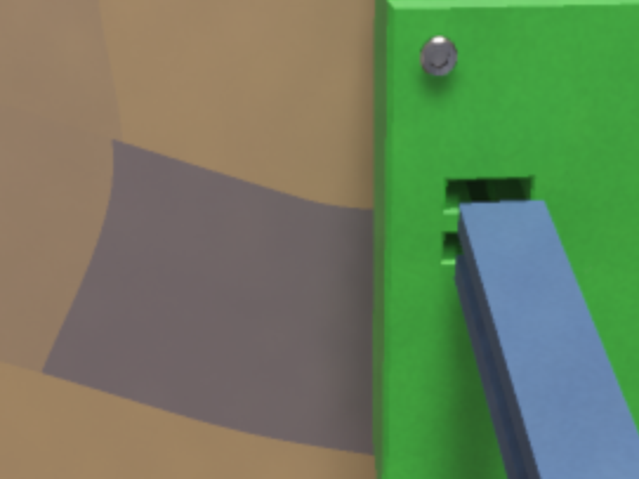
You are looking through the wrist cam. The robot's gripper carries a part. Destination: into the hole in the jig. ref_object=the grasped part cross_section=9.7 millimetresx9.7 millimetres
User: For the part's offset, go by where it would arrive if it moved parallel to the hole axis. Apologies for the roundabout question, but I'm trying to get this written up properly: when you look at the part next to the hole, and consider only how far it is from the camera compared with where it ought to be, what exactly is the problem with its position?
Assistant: It's too far from the camera
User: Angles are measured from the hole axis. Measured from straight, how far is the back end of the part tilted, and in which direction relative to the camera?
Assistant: 5°, away from the camera
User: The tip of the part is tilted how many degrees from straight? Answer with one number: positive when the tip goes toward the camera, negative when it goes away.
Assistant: +5°
